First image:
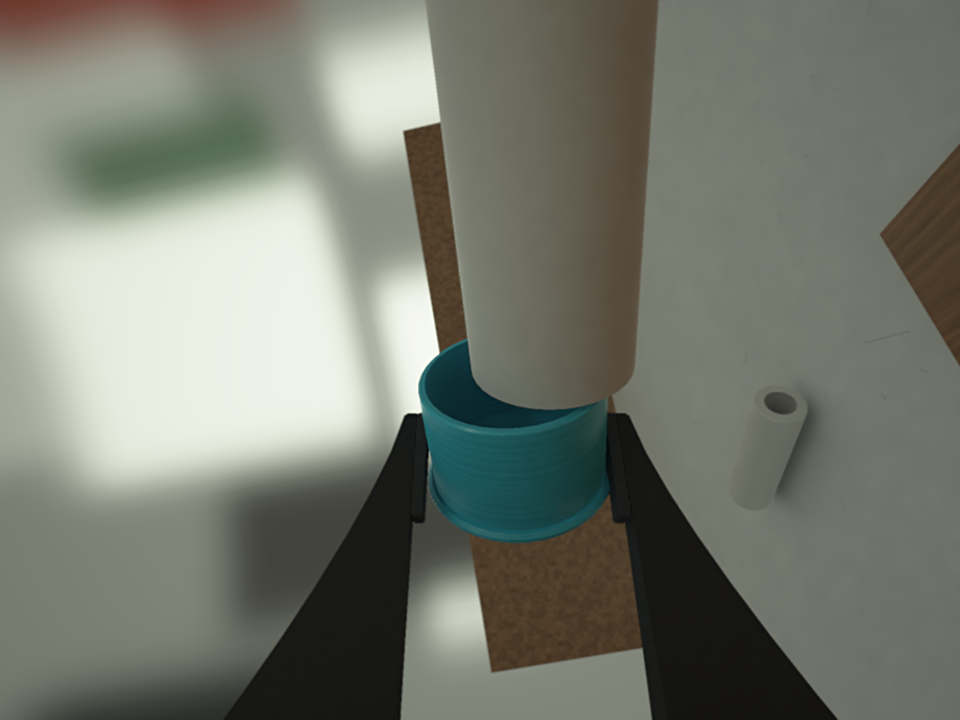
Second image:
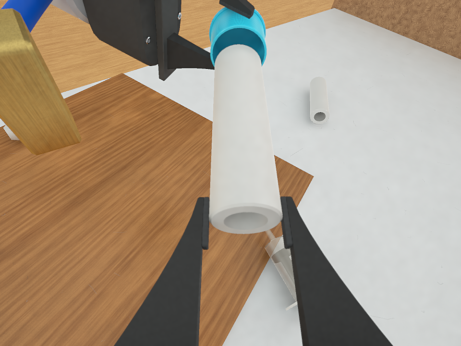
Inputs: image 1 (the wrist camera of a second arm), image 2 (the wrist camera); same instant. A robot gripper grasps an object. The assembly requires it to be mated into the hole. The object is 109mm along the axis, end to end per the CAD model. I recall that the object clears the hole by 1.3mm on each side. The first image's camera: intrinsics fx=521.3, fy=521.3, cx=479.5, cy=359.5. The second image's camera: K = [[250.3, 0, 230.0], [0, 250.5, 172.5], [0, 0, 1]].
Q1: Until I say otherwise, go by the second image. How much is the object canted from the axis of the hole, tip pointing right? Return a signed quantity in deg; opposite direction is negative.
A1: 0
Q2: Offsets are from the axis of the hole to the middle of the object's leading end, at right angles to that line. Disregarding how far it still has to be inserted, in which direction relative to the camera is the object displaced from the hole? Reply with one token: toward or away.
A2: away
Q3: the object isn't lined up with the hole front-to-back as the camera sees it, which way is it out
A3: back, away from the camera
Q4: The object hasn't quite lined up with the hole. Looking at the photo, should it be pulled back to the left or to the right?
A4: It should be pulled back to the right.
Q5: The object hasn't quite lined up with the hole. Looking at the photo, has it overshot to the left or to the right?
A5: It has overshot to the left.
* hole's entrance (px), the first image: (511, 373)
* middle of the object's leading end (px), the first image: (551, 361)
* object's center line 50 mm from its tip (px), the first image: (541, 62)
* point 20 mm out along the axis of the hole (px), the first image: (503, 275)
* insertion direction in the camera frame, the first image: [0.10, 0.85, 0.51]
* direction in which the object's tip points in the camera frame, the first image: [0.10, 0.85, 0.51]
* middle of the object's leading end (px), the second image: (237, 67)
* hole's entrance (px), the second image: (238, 54)
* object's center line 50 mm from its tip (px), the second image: (240, 121)
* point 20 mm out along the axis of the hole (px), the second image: (239, 73)
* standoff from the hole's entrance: 1 mm
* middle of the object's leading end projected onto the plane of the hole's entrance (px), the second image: (237, 66)
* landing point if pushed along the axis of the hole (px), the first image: (551, 366)
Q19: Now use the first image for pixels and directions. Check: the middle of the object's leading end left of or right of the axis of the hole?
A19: right
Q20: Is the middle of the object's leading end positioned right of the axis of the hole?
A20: yes
